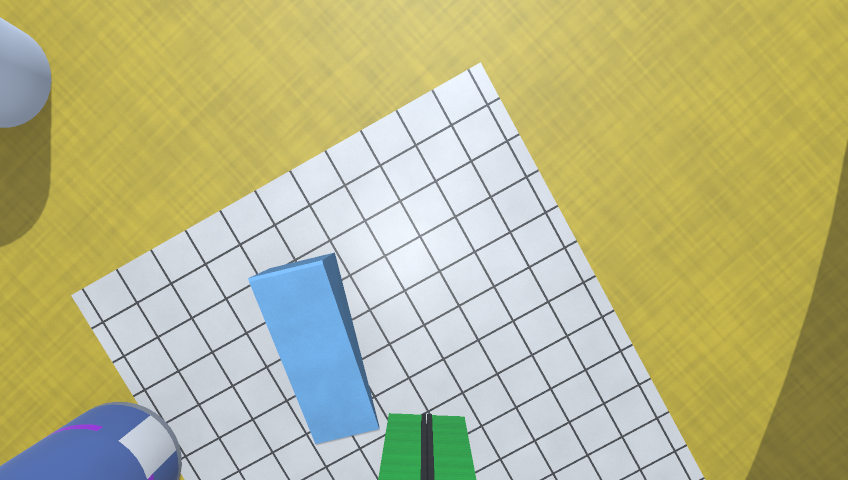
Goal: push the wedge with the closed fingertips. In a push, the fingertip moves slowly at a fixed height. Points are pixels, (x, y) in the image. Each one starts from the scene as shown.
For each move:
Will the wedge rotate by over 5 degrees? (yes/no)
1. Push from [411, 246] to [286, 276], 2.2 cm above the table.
yes
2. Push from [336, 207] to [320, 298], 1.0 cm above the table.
no
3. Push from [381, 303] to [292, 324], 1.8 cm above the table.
yes
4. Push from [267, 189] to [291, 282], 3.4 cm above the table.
no
